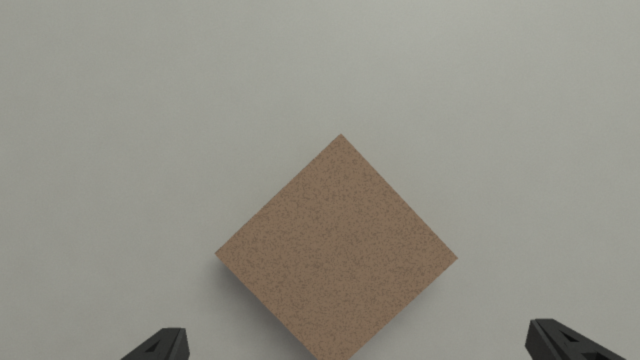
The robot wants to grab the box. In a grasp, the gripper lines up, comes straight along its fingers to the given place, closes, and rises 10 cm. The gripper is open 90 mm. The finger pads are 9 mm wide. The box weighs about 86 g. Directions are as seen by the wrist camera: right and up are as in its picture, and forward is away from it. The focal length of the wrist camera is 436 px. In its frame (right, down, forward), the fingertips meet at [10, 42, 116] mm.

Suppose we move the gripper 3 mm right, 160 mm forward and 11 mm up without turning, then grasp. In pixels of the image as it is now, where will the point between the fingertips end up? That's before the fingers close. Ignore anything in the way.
[340, 228]

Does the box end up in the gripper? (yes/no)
no
